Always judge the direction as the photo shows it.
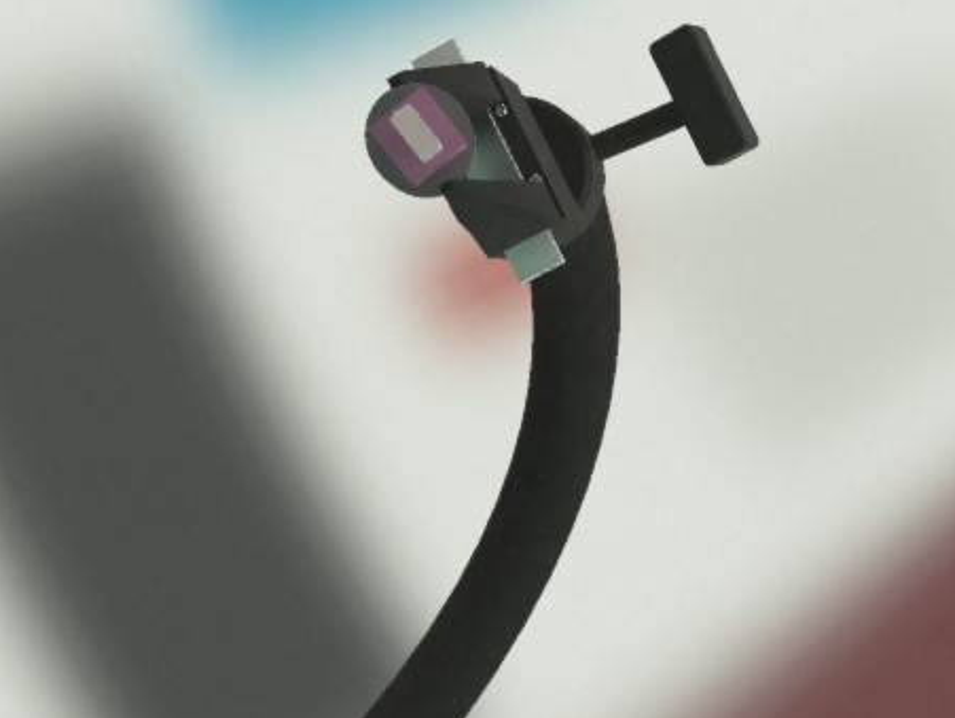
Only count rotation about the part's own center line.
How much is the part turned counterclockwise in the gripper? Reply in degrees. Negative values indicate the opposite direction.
12.0
